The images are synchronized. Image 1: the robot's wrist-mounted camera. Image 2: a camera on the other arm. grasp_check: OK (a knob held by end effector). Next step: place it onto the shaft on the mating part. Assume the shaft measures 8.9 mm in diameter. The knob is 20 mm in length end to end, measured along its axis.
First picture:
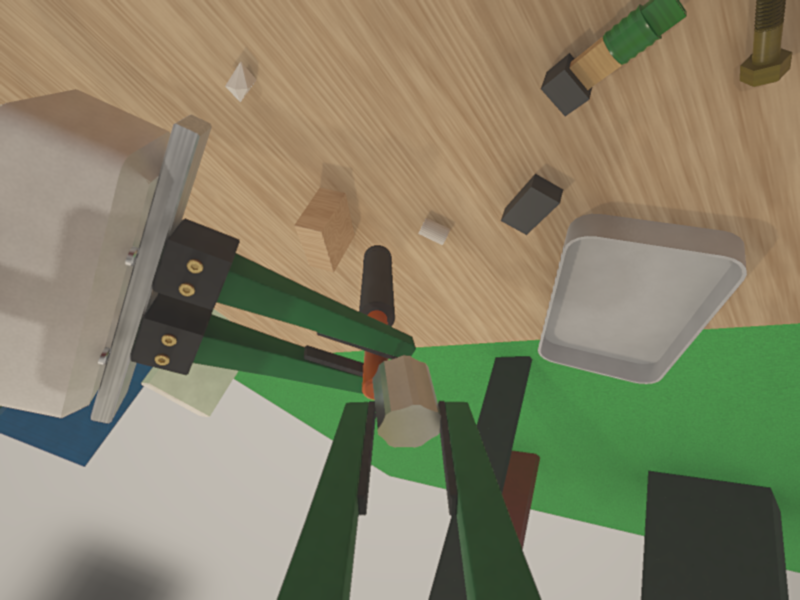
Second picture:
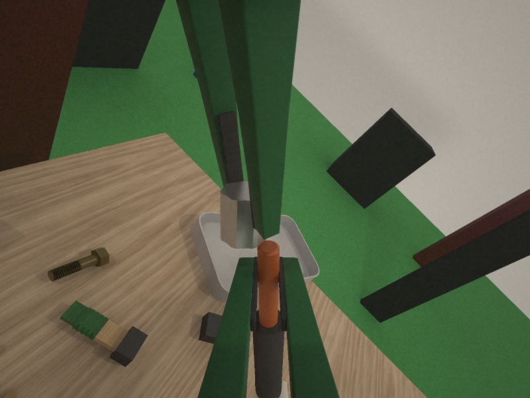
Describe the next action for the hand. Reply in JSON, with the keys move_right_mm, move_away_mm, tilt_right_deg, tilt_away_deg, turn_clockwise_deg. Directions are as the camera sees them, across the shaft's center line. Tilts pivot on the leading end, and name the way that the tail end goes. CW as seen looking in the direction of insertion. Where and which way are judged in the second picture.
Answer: {"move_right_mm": 9.8, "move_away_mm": -4.6, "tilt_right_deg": -5, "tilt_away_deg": -8, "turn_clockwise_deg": 0}
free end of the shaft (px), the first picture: (375, 391)
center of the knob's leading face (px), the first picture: (401, 376)
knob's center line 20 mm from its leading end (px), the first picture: (410, 427)
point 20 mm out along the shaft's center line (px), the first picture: (375, 436)
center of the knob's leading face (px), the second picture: (243, 236)
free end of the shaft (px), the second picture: (268, 246)
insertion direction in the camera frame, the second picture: [0.01, 0.84, 0.55]
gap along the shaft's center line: 0.0015 m
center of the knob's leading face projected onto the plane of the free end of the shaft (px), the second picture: (243, 239)
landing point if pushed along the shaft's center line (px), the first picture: (400, 373)
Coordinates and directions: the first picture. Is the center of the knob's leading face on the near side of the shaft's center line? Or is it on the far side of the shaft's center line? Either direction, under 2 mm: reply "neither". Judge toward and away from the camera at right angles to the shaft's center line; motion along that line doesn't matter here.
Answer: near side
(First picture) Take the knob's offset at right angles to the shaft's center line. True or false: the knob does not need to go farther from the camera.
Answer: False
